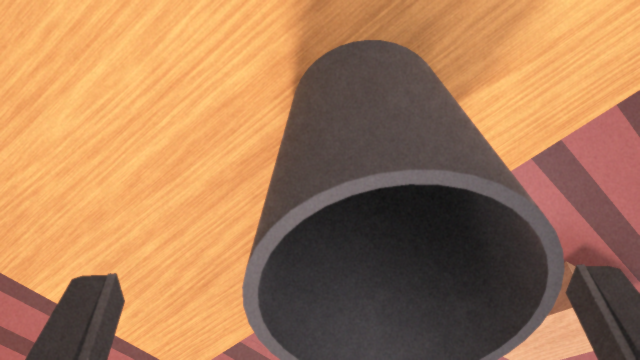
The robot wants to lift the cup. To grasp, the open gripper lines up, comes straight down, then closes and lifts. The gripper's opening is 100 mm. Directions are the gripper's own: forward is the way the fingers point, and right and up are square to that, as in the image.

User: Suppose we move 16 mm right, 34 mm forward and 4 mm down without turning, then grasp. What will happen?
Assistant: It's held firmly, and lifts cleanly.
